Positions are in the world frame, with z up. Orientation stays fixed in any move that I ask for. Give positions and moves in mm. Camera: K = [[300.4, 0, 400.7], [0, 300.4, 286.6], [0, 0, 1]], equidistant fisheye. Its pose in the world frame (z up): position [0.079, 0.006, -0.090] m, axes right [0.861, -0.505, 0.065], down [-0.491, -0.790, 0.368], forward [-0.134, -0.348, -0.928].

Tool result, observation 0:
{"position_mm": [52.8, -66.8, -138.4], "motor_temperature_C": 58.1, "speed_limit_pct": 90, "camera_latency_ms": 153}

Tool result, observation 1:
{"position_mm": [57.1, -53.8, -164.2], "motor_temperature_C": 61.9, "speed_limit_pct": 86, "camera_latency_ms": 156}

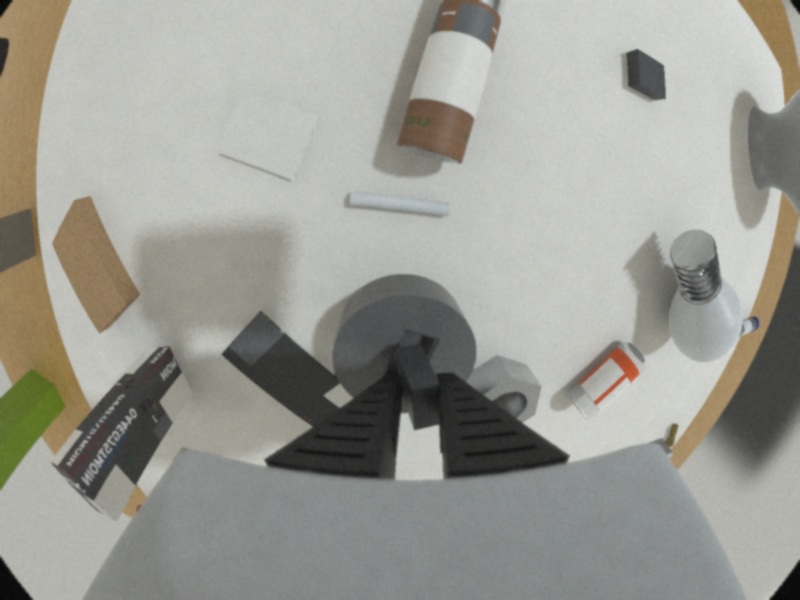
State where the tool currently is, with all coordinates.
[57.1, -53.8, -164.2]
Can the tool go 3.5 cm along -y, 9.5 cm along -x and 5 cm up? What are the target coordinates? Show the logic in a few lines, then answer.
Now at [57.1, -53.8, -164.2]
Move by [-95.0, -35.0, 50.0]
x: 57.1 - 95.0 = -37.9
y: -53.8 - 35.0 = -88.8
z: -164.2 + 50.0 = -114.2
=> [-37.9, -88.8, -114.2]
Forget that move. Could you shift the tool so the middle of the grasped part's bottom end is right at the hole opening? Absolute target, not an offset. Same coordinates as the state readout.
[57.2, -53.8, -167.1]
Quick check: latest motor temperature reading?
61.9 C
